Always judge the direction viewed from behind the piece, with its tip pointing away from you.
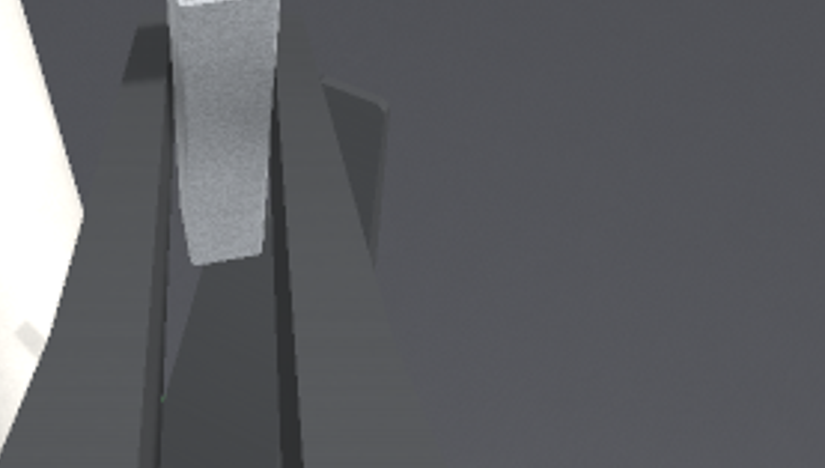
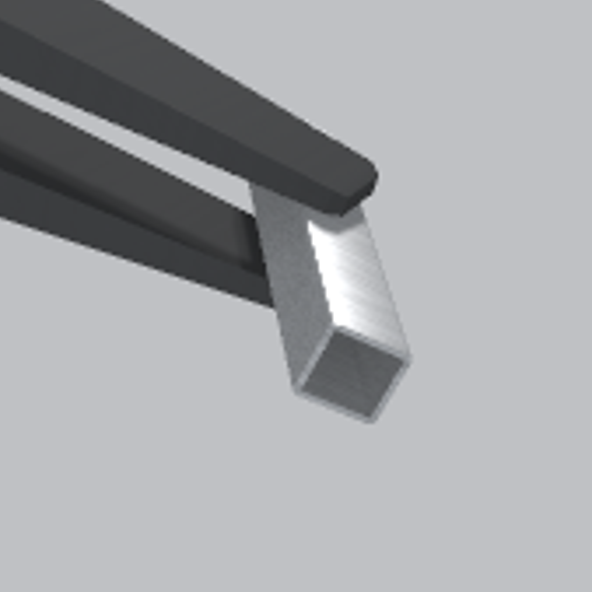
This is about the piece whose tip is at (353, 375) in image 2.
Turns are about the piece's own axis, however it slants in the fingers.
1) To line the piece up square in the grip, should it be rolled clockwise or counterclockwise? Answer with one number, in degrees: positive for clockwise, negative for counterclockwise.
+11

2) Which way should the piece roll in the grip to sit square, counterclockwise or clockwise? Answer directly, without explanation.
Clockwise
